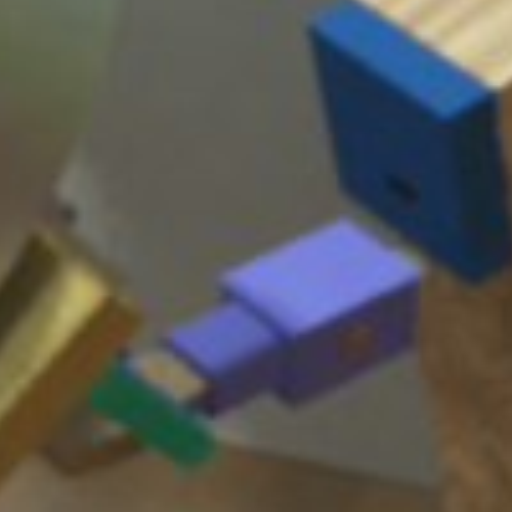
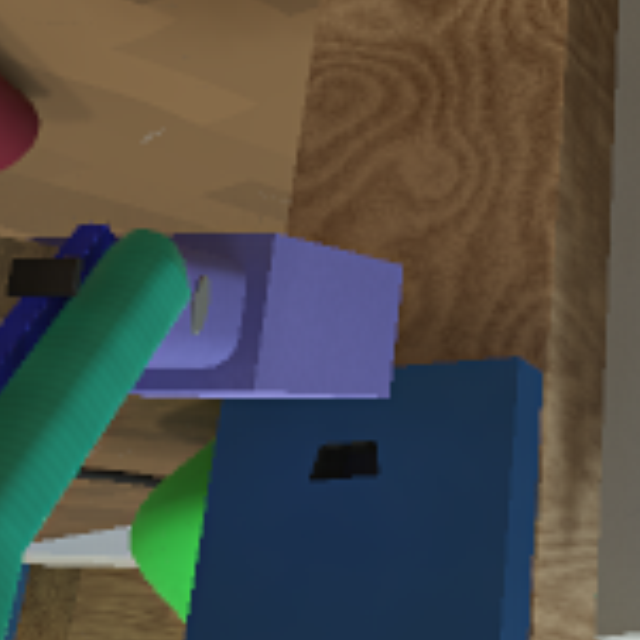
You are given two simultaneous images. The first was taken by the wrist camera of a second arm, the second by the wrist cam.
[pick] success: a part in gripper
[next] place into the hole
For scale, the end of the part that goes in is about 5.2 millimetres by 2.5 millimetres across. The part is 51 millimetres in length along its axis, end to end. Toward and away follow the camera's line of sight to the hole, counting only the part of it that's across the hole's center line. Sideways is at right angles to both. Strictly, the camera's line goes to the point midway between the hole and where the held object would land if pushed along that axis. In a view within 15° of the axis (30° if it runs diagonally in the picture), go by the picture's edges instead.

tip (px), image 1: (413, 266)
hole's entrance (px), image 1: (402, 192)
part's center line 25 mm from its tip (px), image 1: (241, 351)
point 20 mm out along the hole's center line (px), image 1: (257, 277)
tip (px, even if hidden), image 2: (354, 335)
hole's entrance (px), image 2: (346, 460)
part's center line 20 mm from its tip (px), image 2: (202, 315)
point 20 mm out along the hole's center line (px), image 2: (210, 416)
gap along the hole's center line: 0.5 mm
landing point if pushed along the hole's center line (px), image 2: (356, 337)
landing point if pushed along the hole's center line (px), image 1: (416, 264)
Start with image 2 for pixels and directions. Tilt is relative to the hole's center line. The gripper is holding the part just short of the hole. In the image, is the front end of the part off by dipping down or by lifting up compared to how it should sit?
up
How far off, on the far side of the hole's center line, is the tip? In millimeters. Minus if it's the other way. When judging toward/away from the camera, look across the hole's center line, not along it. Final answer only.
4.8
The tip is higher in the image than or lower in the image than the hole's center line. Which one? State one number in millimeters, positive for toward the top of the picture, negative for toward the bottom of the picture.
9.1
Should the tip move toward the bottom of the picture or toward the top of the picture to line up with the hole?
down
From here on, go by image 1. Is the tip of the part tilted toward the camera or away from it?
away
